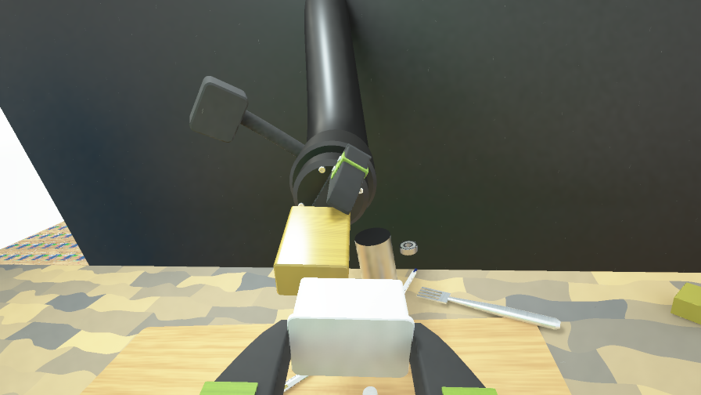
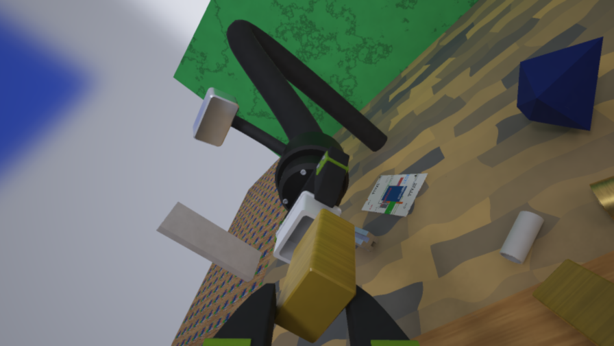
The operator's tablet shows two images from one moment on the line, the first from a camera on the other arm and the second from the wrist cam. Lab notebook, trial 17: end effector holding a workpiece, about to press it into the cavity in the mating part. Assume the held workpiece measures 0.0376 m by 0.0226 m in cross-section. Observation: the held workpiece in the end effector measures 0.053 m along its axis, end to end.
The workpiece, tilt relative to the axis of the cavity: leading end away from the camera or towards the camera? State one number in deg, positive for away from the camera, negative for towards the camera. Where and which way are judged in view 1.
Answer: +6

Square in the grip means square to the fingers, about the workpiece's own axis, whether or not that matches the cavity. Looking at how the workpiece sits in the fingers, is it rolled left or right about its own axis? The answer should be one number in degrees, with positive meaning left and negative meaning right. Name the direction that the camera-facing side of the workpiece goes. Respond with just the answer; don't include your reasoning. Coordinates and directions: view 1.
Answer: +29

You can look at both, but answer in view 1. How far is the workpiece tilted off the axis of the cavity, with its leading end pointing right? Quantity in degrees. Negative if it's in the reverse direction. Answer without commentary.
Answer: +1

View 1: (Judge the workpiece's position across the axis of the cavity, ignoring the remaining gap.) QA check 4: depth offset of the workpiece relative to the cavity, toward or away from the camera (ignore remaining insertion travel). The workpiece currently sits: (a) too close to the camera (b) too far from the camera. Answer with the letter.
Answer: b

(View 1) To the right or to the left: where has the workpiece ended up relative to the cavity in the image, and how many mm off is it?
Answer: To the left, 20.1 mm

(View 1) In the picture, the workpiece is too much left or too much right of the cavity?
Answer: Too much left
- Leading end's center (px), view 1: (311, 281)
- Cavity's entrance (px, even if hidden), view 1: (351, 304)
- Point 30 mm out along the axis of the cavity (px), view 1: (351, 263)
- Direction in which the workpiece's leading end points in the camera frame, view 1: [-0.01, 0.53, -0.85]
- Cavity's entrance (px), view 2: (305, 242)
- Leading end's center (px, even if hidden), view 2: (323, 238)
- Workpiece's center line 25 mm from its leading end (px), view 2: (318, 266)
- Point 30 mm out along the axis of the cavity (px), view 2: (302, 275)
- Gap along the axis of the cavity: 17.2 mm
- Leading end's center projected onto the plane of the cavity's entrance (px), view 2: (323, 222)
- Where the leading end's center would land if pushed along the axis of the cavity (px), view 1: (307, 306)
